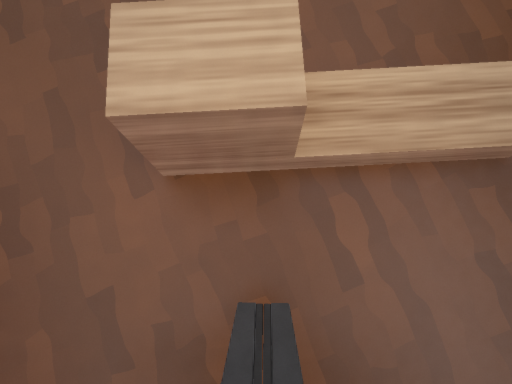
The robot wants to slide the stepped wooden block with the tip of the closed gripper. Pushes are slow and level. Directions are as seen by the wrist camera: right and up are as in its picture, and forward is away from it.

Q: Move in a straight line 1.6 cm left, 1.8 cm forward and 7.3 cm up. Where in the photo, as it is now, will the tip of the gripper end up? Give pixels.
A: (220, 108)

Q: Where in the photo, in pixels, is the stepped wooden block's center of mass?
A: (279, 106)

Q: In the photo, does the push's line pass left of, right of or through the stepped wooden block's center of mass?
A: Left of it

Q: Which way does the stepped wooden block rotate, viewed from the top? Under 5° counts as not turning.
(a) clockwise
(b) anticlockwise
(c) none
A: a

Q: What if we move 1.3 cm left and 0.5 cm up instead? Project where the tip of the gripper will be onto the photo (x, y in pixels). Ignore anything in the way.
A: (223, 302)

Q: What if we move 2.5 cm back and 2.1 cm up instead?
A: (265, 270)
